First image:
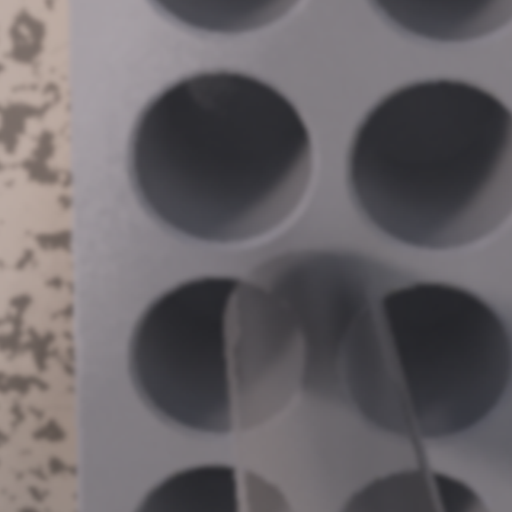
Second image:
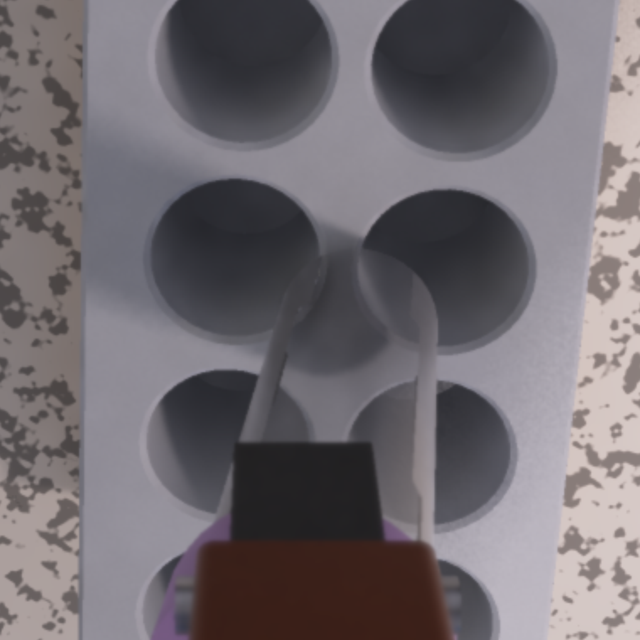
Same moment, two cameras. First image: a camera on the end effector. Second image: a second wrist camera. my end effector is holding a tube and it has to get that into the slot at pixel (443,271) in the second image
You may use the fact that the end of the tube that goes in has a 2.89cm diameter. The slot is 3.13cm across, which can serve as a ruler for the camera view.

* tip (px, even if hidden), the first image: (304, 320)
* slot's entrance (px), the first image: (219, 359)
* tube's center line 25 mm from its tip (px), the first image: (317, 392)
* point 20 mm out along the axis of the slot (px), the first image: (212, 410)
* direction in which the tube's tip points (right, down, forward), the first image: [-0.12, -0.40, 0.91]
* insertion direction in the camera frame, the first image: [-0.02, -0.33, 0.94]
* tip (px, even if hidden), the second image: (358, 322)
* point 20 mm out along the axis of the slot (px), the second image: (454, 319)
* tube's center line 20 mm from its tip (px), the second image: (351, 364)
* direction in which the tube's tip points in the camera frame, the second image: [0.12, -0.21, 0.97]
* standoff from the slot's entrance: 2.7 mm
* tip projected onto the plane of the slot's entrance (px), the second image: (357, 315)
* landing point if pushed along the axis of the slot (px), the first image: (304, 314)
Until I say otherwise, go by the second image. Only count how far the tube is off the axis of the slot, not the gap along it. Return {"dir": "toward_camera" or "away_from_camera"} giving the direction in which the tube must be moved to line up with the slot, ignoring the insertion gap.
{"dir": "toward_camera"}
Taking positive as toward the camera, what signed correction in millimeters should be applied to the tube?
+6.5 mm
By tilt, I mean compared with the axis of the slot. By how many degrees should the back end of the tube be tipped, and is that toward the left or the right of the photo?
5°, toward the right.
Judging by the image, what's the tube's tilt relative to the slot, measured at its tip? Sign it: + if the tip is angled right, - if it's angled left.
5°
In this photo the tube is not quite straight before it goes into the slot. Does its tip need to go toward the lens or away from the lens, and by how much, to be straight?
Toward the lens, 5°
